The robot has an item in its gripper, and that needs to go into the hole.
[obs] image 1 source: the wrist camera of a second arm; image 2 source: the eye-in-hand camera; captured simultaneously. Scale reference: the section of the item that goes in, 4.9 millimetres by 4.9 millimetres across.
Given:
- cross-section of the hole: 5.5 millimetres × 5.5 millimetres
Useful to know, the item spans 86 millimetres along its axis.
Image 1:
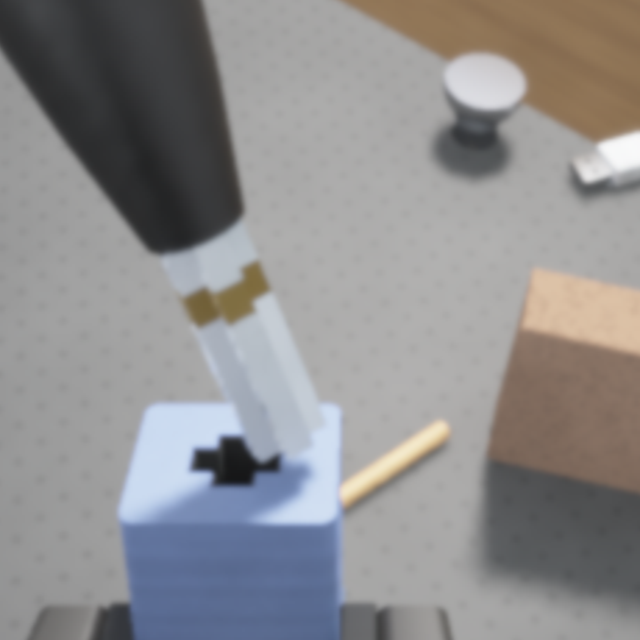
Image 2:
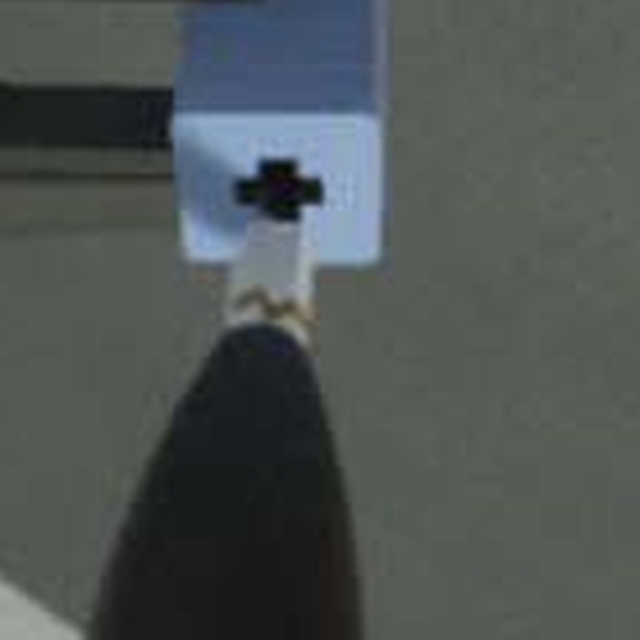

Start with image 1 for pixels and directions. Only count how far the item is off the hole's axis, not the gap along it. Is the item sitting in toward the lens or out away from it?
in

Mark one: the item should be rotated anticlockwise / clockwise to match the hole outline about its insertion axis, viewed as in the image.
clockwise

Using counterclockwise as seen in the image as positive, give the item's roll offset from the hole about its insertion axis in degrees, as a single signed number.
25

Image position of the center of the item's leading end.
[289, 438]

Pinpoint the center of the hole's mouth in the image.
[235, 459]

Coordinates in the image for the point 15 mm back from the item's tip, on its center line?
[197, 231]

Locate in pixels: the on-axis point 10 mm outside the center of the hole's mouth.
[226, 322]

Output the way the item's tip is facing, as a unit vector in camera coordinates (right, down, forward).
[0.32, 0.80, 0.50]

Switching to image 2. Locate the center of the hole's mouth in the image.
[278, 191]

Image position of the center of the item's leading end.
[274, 249]

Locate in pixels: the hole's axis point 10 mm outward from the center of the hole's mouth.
[272, 303]

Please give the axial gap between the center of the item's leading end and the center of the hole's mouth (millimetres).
1.9

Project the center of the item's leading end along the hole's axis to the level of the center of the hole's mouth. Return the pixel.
[275, 229]

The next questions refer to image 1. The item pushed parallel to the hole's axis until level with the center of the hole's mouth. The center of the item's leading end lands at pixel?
[290, 463]

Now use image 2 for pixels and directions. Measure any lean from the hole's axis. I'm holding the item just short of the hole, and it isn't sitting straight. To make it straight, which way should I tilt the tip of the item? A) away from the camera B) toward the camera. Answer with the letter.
B
